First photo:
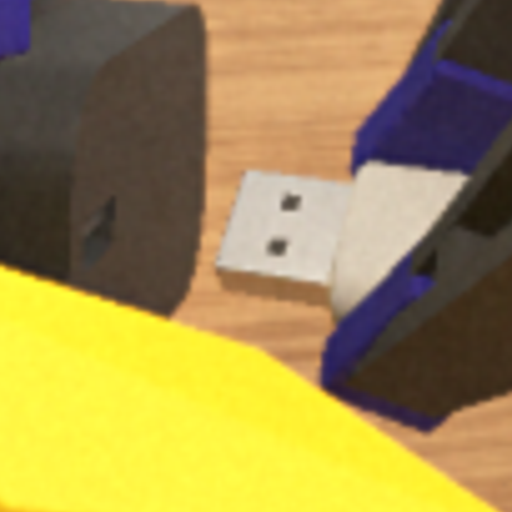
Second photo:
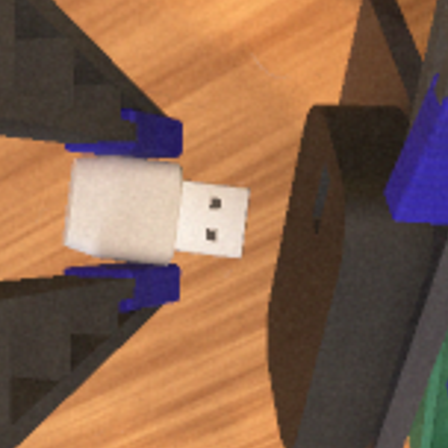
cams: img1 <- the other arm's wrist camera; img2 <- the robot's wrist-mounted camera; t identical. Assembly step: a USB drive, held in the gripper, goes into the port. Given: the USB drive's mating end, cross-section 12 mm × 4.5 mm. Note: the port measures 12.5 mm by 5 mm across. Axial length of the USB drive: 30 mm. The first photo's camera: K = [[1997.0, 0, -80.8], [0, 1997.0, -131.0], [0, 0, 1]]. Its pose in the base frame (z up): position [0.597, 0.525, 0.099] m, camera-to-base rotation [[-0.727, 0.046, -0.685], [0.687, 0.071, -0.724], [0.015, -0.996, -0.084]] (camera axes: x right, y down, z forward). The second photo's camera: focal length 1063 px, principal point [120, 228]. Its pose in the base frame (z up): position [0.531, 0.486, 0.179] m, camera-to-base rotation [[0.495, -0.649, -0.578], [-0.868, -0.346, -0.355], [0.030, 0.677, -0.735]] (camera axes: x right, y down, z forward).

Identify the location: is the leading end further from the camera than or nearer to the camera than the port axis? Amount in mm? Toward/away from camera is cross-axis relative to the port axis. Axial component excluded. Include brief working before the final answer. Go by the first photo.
The first photo: leading end at [232, 229], port at [99, 233]
The second photo: leading end at [243, 223], port at [320, 199]
Let g be the gap along the axis, d the offset away from the first photo's camera, and s the offset downward in the first photo
s ≈ -1.8 mm
In the first photo it looks 13.3 mm out along the axis: 0.97 g + 0.23 d = 13.3
In the second photo it looks 4.2 mm across the axis (down is positive): 0.56 d - 0.83 s = 4.2
Solving: g = 12.6 mm, d = 4.8 mm
Final answer: 4.8 mm further
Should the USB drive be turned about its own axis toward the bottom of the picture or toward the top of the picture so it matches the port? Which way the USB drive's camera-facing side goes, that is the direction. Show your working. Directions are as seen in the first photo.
Across its leading end, its midline runs from [216, 279] to [248, 181]
Matched to the port, that would run from [213, 243] to [251, 216]
So it's rolled about 42° toward the bottom of the picture
Final answer: Up
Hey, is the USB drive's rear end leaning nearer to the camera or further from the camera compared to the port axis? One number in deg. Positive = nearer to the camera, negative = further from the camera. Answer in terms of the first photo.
8
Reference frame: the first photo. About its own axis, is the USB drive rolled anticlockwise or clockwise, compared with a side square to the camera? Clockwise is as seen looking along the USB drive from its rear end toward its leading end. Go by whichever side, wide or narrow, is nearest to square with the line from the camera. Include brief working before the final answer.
Across its leading end, its midline runs from [216, 279] to [248, 181]
Square to the camera, that would run from [225, 289] to [240, 169]
So it's rolled about 33° clockwise
Final answer: Clockwise
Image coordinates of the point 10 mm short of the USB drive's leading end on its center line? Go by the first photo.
[330, 244]
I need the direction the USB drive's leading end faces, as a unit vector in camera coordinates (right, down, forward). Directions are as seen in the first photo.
[-0.89, -0.06, 0.46]
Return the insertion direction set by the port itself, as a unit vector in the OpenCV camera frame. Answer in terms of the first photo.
[-0.94, -0.04, 0.33]
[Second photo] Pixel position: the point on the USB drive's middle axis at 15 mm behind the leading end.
[156, 212]
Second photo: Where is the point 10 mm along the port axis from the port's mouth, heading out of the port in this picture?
[261, 198]
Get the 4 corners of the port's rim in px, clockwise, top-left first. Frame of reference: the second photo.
[324, 161], [329, 180], [316, 237], [312, 217]
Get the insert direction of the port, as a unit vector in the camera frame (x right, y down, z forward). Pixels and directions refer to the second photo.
[1.00, 0.01, 0.05]
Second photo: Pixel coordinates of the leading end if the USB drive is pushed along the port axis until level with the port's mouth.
[315, 224]
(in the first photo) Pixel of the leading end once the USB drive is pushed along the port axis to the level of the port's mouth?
[111, 217]
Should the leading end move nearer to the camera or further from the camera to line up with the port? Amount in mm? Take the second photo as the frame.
3.2 mm nearer
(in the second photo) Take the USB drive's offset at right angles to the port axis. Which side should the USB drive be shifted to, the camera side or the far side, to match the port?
The camera side, 3.2 mm.
